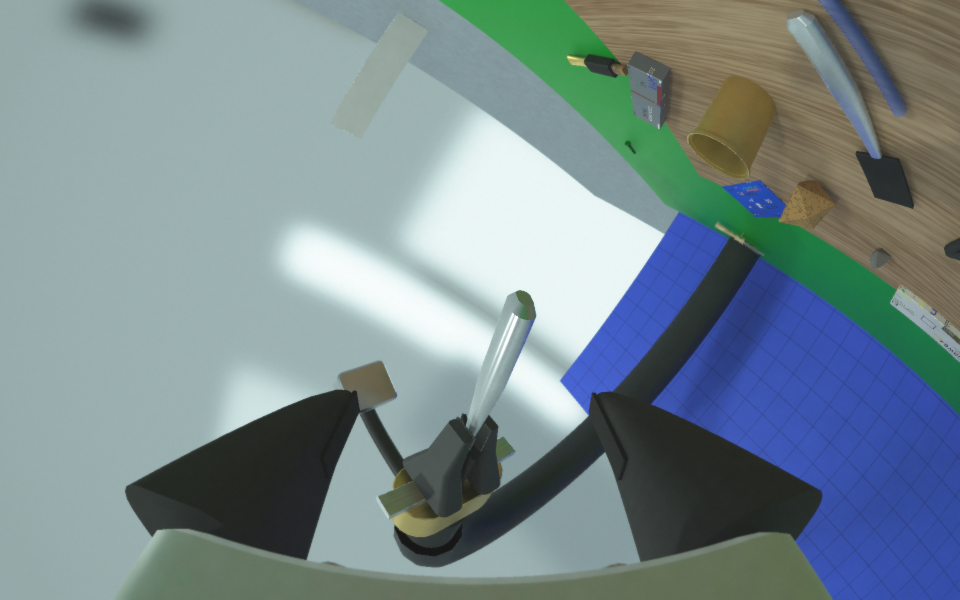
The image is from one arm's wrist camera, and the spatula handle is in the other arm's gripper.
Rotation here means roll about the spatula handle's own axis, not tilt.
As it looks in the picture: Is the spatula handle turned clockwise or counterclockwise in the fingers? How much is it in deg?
clockwise, 27°

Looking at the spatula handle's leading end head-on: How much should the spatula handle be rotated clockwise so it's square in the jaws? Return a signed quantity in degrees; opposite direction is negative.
-27
